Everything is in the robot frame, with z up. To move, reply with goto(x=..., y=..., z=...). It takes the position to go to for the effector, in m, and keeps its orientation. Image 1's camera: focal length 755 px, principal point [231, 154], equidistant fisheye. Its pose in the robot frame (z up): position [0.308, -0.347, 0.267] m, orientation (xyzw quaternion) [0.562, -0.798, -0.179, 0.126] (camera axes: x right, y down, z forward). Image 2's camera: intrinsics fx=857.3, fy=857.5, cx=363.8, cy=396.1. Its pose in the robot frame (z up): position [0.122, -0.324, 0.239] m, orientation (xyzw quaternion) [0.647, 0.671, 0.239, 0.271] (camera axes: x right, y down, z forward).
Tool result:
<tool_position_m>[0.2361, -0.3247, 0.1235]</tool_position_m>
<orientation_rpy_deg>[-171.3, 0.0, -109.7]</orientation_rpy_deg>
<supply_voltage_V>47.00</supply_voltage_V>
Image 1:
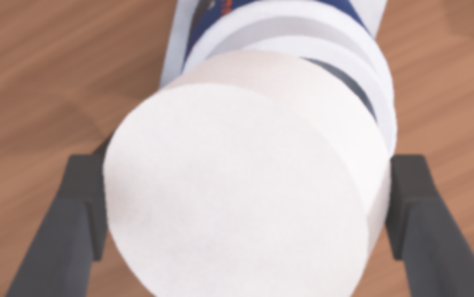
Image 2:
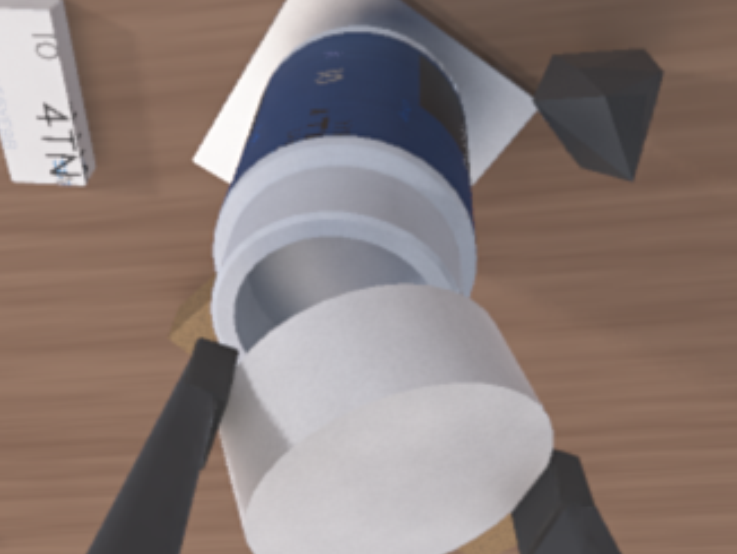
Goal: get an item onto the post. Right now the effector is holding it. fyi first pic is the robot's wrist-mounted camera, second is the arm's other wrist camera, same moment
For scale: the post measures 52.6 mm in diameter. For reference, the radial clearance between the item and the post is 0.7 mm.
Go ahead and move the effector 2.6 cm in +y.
goto(x=0.2361, y=-0.2987, z=0.1235)
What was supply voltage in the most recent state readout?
47.00 V
